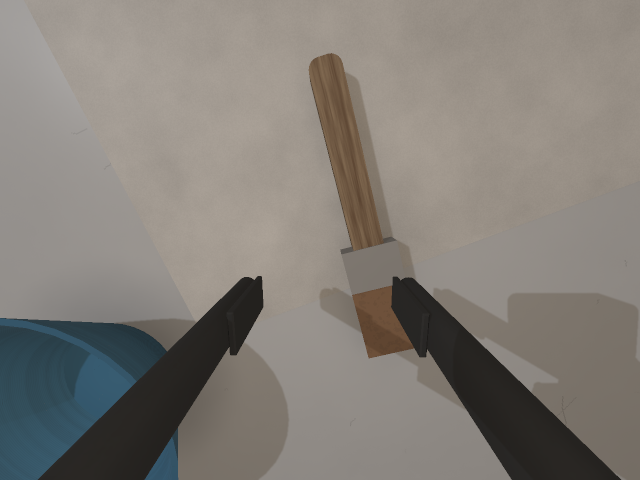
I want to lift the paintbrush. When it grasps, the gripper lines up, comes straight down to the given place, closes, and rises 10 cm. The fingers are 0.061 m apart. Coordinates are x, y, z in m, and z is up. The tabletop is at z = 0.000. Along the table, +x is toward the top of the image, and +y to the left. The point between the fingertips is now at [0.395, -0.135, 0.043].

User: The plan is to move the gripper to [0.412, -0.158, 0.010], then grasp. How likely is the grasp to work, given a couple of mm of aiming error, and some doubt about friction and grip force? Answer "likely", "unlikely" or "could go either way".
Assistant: likely

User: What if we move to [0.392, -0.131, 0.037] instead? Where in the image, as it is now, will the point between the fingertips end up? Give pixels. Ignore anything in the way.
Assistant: [320, 291]

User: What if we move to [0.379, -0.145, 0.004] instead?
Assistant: [342, 290]

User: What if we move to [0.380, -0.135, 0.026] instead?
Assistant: [326, 304]

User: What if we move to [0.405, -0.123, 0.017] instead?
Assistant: [306, 256]
